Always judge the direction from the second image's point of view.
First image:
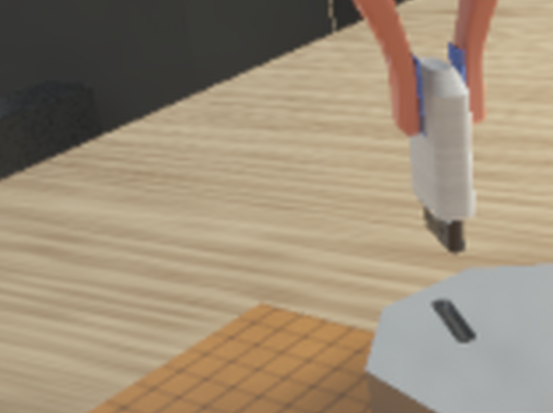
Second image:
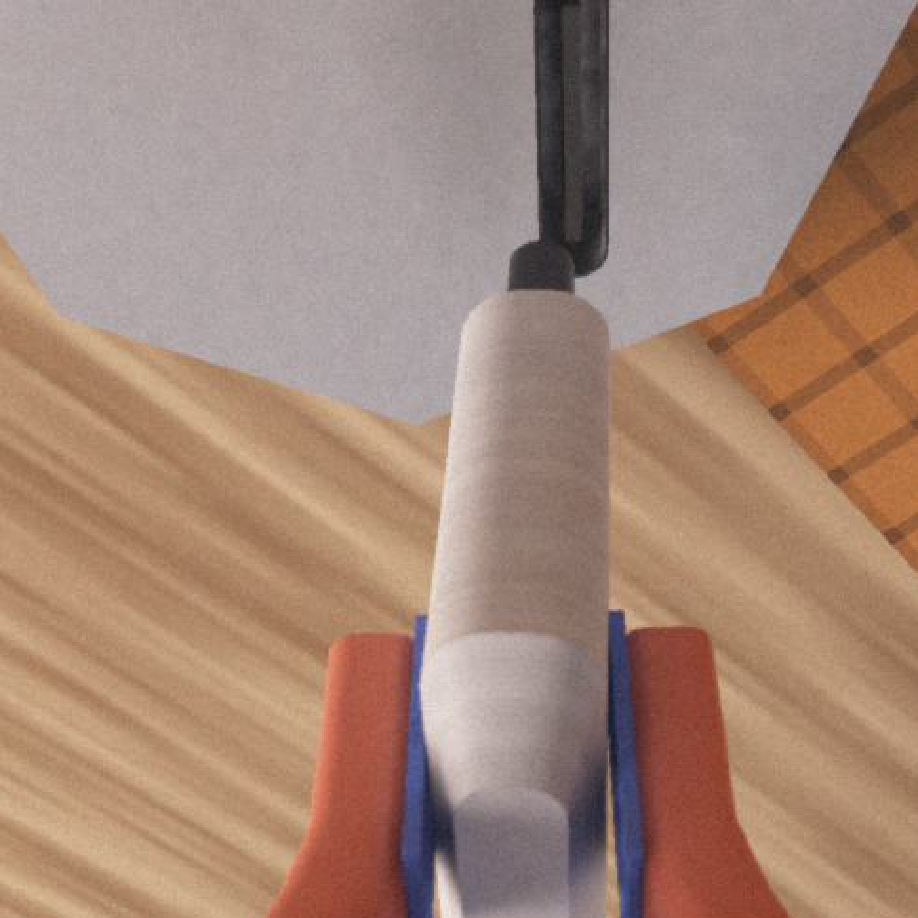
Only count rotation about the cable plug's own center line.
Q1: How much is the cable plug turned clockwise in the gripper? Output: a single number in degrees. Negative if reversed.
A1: 0
